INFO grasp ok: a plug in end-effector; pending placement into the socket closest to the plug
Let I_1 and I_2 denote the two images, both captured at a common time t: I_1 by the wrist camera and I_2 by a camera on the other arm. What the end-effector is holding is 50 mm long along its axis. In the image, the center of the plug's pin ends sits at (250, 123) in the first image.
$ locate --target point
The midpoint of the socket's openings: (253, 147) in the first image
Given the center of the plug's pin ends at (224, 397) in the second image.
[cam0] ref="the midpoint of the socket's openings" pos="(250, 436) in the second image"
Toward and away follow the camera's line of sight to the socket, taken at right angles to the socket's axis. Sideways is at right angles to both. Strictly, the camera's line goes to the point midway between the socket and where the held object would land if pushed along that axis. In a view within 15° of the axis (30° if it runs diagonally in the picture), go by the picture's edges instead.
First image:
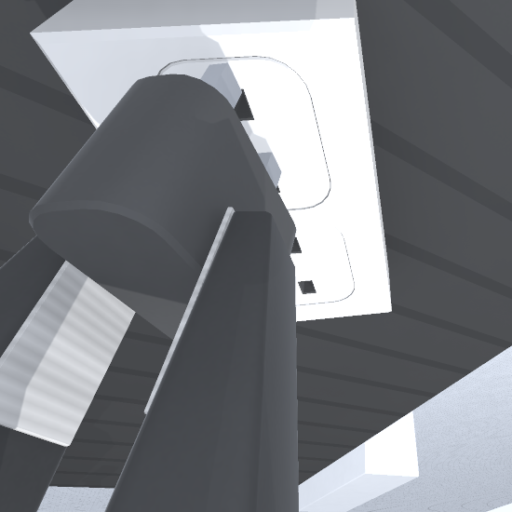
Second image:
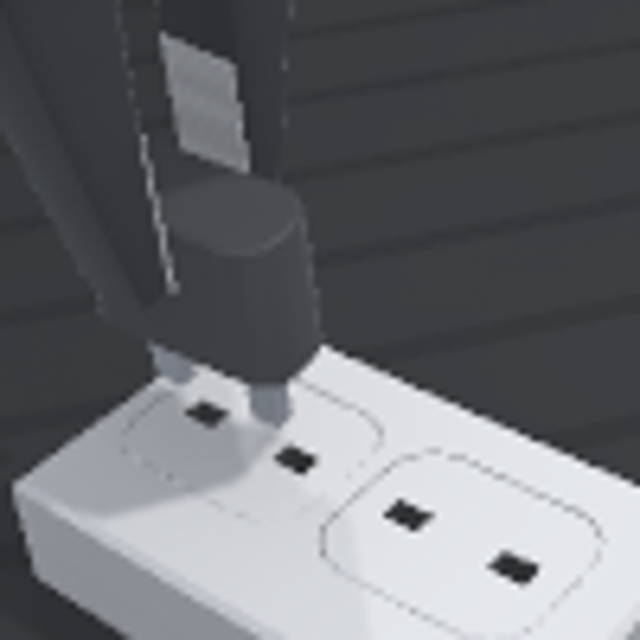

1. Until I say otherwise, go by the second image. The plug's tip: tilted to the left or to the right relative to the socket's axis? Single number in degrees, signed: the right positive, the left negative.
3
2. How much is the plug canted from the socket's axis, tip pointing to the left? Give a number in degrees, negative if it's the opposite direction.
-3
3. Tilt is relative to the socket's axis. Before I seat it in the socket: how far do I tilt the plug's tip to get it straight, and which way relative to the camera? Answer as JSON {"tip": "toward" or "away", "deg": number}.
{"tip": "toward", "deg": 7}
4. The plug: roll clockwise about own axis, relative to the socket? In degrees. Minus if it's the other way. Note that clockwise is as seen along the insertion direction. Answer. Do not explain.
-6
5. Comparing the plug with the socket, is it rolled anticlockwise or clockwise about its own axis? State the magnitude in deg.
6° anticlockwise
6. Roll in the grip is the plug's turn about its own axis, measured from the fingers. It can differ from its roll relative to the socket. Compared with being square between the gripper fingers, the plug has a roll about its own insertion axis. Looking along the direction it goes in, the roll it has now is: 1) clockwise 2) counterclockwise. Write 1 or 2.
2
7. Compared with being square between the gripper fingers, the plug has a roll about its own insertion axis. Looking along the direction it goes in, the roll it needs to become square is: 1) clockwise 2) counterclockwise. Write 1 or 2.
1
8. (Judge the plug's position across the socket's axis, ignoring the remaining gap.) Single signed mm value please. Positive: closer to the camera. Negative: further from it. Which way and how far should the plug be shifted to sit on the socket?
7.9
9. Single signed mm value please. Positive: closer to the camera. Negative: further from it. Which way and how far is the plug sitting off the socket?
-7.9
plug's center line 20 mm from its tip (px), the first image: (225, 180)
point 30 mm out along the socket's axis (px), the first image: (231, 226)
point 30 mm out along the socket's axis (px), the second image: (231, 302)
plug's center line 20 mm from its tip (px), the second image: (207, 319)
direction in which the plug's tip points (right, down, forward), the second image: [0.03, 0.77, 0.64]
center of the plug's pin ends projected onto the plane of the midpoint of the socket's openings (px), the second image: (226, 411)
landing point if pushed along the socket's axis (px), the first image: (252, 115)
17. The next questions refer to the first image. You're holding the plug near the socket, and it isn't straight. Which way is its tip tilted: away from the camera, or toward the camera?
toward
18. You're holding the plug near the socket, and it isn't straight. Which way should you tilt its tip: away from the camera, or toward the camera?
away
